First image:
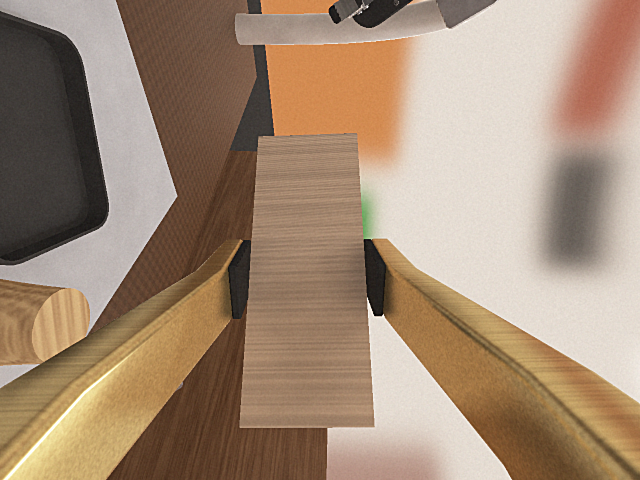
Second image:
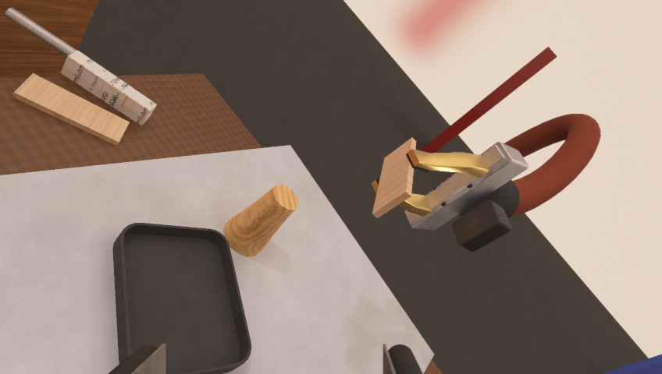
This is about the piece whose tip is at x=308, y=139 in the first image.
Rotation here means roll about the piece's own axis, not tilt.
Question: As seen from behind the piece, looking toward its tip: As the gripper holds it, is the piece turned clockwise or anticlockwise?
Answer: Anticlockwise
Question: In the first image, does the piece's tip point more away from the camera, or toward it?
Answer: Away
